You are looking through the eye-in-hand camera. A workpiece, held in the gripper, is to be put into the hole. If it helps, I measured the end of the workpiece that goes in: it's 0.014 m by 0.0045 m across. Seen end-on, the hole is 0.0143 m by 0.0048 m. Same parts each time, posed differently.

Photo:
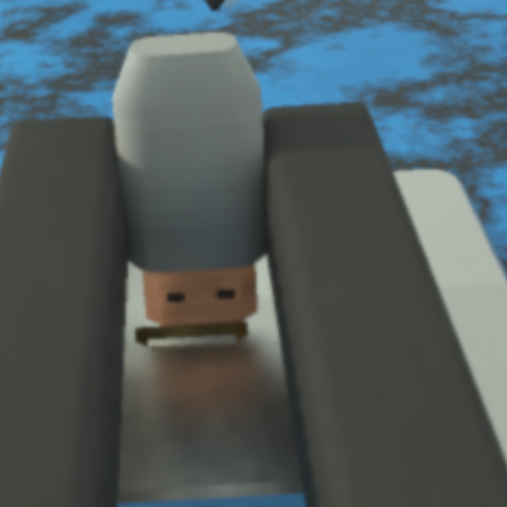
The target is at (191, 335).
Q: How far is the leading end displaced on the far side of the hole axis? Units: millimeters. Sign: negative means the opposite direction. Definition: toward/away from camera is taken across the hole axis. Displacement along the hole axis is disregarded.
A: 1

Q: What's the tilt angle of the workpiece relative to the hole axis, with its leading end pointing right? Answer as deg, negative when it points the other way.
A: 0

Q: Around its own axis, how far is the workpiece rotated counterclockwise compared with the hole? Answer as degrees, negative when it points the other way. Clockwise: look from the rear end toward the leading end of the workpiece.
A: 0
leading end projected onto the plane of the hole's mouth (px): (203, 331)
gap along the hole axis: 3 mm

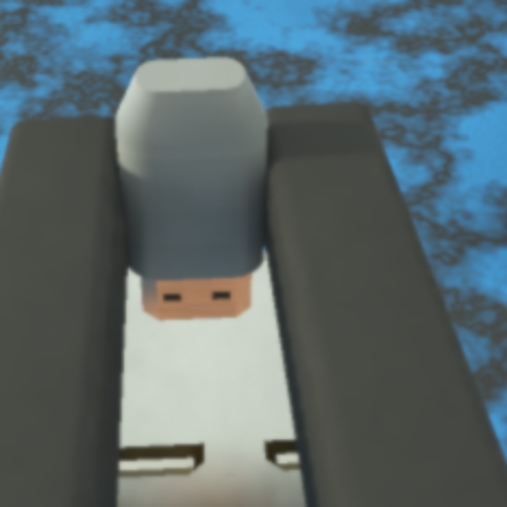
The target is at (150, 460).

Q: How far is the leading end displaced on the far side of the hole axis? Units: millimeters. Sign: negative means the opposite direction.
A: 9

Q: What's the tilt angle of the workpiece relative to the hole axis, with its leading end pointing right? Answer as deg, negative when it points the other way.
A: -1

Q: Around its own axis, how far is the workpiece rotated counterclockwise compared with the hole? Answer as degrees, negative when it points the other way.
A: 0
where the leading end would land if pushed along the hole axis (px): (201, 402)
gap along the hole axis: 19 mm

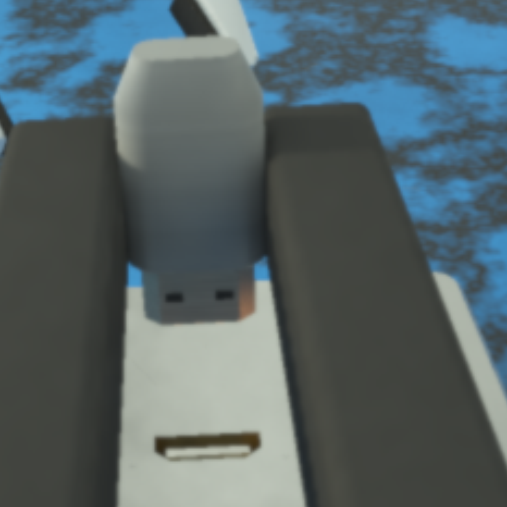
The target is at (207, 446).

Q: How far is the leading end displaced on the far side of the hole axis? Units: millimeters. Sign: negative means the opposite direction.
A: 0

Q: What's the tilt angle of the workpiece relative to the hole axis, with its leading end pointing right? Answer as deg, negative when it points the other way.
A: 0

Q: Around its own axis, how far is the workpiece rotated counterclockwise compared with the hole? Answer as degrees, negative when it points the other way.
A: 0
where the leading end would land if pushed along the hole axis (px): (207, 446)
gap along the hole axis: 21 mm

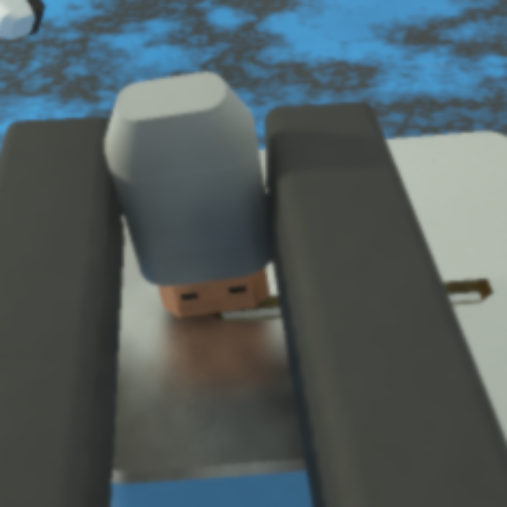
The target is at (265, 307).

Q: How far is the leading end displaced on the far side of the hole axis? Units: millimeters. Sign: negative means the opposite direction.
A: 0

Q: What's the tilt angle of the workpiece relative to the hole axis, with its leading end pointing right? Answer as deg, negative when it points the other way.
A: 5

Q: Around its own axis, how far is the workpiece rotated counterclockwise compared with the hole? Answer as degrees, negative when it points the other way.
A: 0
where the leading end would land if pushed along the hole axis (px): (217, 308)
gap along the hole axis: 1 mm

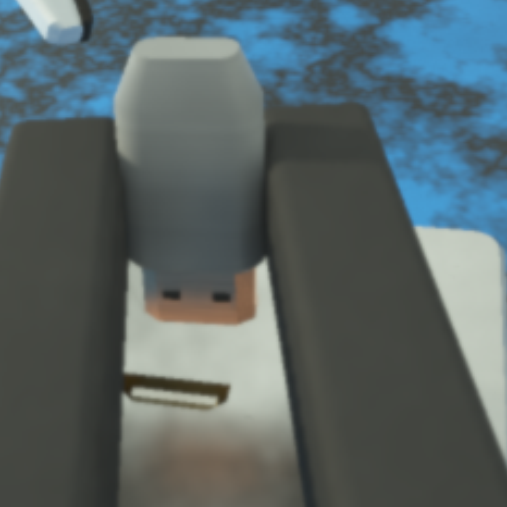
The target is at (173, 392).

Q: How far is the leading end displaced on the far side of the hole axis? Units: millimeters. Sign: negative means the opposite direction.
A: 2

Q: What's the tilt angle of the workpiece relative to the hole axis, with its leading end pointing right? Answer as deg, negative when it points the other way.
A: -1

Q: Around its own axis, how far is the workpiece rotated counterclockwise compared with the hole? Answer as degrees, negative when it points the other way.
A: 3
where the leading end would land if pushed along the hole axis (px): (205, 378)
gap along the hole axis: 11 mm

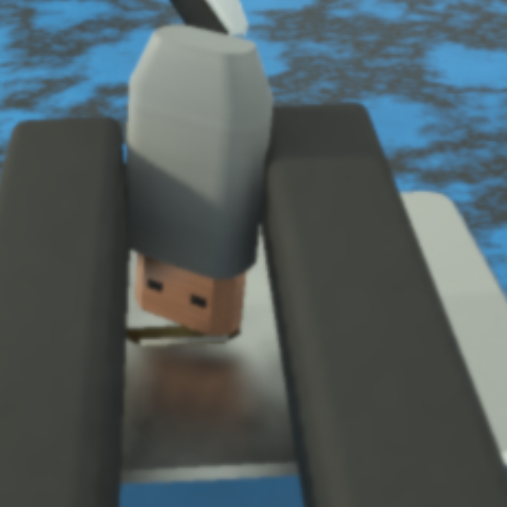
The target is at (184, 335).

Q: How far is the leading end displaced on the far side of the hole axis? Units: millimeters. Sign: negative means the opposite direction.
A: 0

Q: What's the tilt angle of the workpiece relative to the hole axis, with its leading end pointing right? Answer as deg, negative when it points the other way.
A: -7

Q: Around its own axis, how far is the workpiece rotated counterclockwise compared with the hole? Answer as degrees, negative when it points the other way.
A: -32
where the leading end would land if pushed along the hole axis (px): (184, 334)
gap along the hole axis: 3 mm

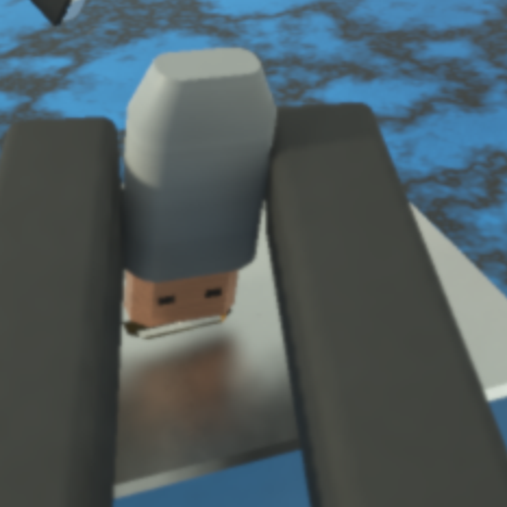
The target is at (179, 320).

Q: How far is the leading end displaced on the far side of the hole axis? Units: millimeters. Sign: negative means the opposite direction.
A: -2

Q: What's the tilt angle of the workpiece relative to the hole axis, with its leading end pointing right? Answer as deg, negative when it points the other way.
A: -7

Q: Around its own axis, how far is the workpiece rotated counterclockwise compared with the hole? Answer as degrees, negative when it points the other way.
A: 1
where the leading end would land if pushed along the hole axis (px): (183, 331)
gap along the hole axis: 3 mm

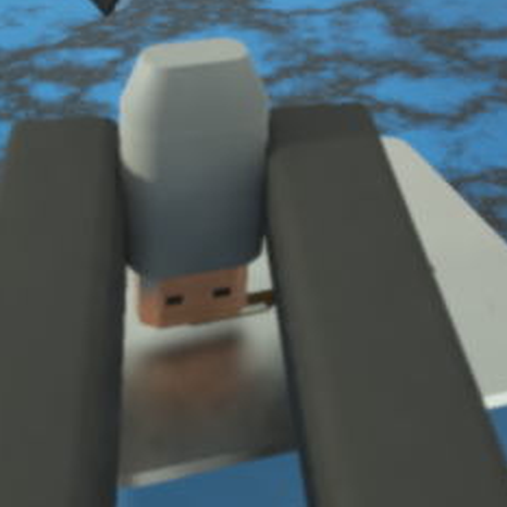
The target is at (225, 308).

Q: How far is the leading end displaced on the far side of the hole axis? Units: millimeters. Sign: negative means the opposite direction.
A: -4

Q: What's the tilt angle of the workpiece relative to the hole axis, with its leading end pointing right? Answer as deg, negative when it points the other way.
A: -3

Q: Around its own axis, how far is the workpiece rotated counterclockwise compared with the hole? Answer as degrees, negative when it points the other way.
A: 1
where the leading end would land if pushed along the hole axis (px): (193, 328)
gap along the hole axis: 2 mm
